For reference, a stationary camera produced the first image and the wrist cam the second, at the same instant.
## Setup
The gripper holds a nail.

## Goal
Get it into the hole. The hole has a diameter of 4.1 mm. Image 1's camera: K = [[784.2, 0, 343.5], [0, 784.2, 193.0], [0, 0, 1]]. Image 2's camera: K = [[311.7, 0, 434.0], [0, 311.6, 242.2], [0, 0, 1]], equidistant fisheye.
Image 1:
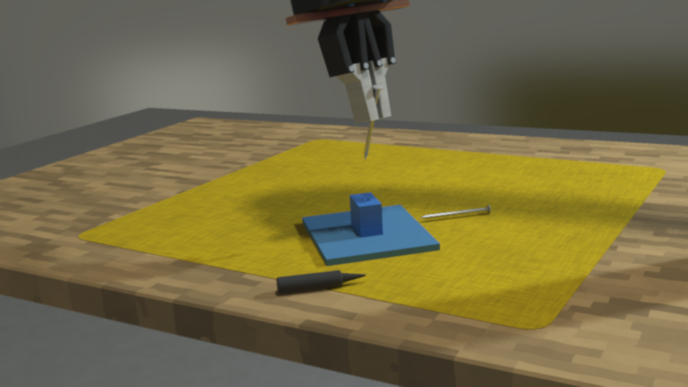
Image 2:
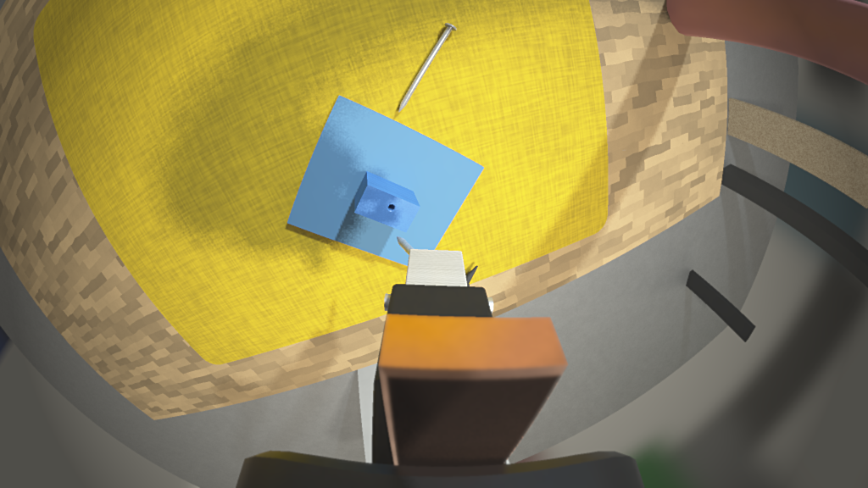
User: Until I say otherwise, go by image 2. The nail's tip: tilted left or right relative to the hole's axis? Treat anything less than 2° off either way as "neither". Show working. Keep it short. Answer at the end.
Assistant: Tip at (396, 236)
10 mm back along its center line: (405, 245)
If it were straight, that would be at (399, 246)
The difference has a component of 6.1 px right
At about 2.11 px/mm, that's 6.1 / 2.11 = 2.9 mm
Its back end leans asin(2.9 / 10) = 17° that way, so its tip points left
Answer: left

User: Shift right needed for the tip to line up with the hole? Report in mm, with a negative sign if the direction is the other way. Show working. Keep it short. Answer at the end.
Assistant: Tip at (396, 236), hole at (391, 207)
Gap along the axis ≈ 35.1 mm
Pushed straight in, it lands at (390, 208)
Its miss has a component of 1.1 px left
Scale that way ≈ 1.67 px/mm
Offset = 1.1 / 1.67 = 0.7 mm
Answer: 0.7

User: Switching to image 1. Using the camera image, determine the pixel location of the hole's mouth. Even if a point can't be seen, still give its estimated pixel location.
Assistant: (367, 199)

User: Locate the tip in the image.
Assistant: (364, 159)

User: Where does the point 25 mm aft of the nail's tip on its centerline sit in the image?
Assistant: (369, 132)

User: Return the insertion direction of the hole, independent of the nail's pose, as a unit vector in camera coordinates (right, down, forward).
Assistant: [0.06, 0.95, 0.29]

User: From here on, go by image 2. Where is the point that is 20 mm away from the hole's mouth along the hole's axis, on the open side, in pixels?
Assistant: (394, 222)

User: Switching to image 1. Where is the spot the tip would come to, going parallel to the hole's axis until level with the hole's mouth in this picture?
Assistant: (366, 199)
